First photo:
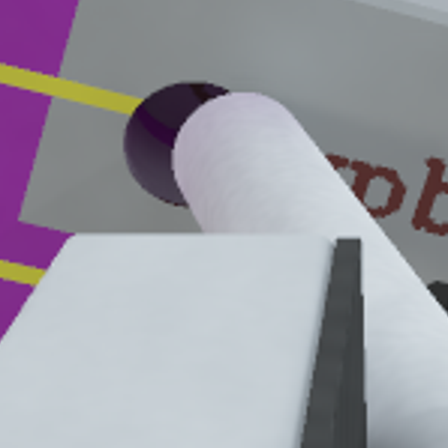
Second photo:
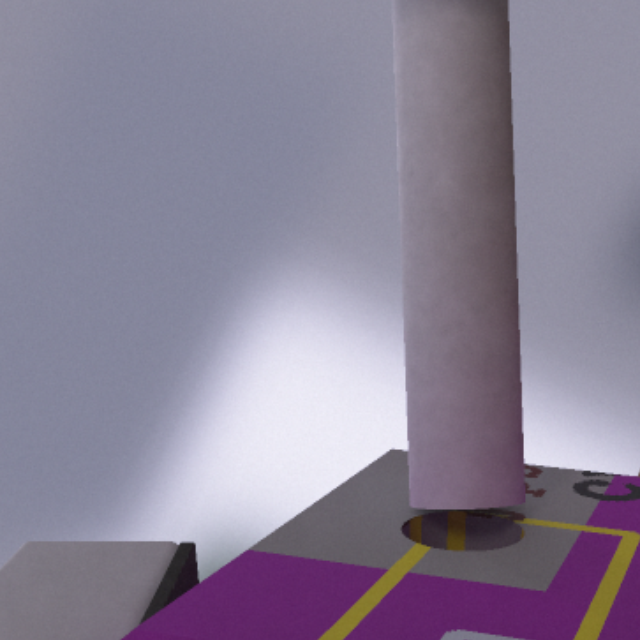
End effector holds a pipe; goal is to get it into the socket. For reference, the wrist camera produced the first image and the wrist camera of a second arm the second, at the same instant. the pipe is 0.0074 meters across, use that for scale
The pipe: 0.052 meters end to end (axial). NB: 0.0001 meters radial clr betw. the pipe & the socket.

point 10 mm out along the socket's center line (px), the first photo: (188, 221)
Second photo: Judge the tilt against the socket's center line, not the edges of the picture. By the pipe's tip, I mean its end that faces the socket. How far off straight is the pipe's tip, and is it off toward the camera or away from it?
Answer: 12°, toward the camera
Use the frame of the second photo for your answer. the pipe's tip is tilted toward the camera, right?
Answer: yes
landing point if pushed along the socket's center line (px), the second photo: (467, 517)
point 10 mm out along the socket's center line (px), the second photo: (469, 371)
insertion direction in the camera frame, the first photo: [-0.11, -0.32, 0.94]
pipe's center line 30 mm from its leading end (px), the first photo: (386, 383)
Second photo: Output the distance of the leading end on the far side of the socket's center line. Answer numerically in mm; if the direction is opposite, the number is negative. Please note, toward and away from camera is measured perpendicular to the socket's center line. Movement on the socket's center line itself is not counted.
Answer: 2.5
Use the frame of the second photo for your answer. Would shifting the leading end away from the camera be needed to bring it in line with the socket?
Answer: no
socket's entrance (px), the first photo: (193, 145)
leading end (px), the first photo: (238, 155)
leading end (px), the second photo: (467, 503)
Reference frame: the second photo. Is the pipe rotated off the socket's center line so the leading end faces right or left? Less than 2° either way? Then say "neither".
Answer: right
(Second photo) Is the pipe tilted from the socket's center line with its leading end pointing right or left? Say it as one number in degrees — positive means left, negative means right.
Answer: -4
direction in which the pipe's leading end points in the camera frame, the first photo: [-0.31, -0.24, 0.92]
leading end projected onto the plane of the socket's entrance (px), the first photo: (239, 149)
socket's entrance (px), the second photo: (462, 530)
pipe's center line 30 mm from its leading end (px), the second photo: (451, 31)
